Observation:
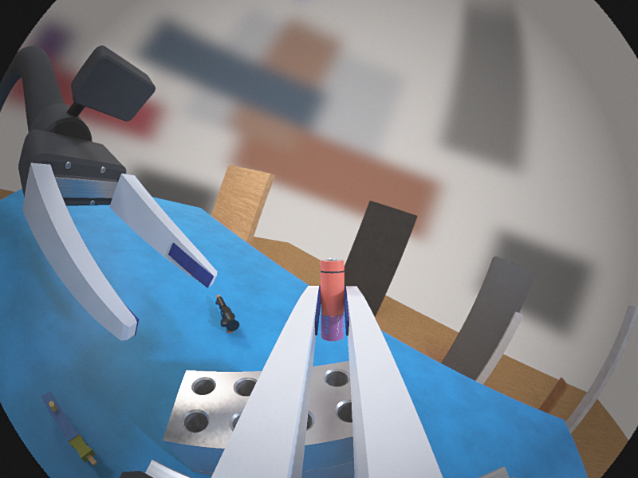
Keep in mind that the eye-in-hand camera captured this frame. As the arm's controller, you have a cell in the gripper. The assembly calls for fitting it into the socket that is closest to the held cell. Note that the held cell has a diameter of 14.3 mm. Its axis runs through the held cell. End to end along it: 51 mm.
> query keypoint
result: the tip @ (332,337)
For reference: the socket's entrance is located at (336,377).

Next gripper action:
Swing the cell's tail end 12° to the near side, pivoting on its tip. Move the cell 4 mm right and 8 mm to the near side. Then guide it straight in.
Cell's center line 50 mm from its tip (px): (332,260)
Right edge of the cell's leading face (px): (343,337)
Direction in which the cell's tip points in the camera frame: [0.01, 1.00, 0.00]
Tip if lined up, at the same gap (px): (338,344)
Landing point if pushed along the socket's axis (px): (331,369)
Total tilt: 12°
